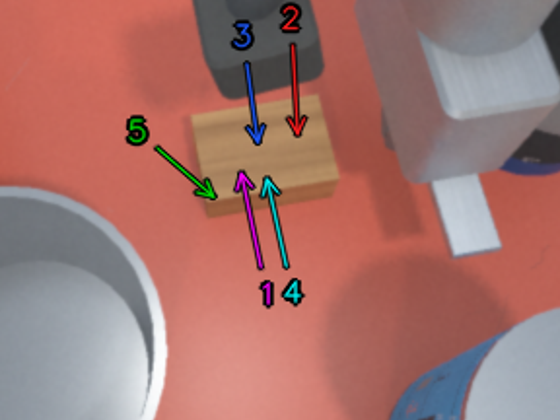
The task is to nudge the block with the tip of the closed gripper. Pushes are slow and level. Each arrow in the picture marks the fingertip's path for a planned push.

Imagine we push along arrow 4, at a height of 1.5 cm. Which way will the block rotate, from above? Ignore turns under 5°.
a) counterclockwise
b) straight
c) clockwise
b
